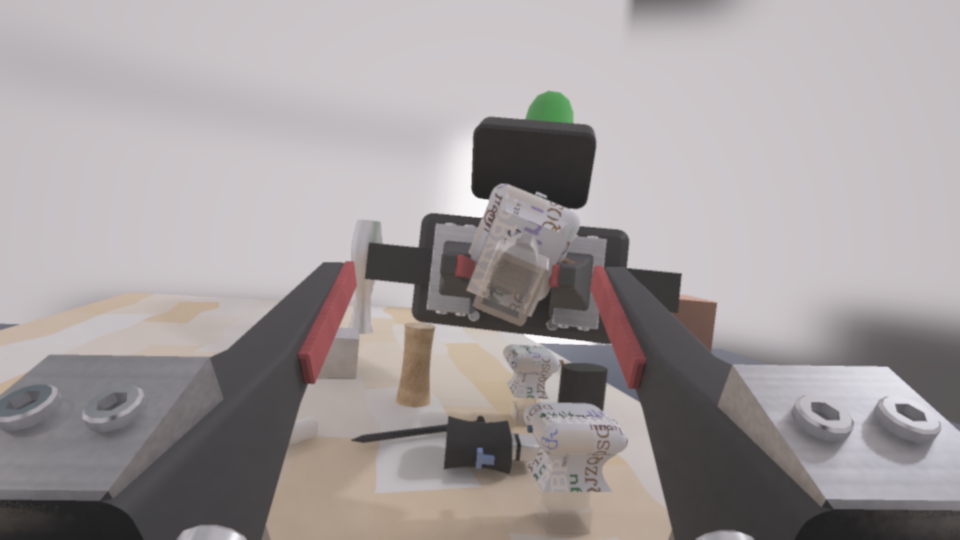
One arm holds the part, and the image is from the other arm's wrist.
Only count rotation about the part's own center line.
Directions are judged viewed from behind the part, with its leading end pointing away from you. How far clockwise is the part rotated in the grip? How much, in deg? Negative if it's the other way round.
-18

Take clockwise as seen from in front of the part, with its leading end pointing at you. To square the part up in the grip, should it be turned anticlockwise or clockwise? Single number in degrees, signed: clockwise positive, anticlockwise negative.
-18
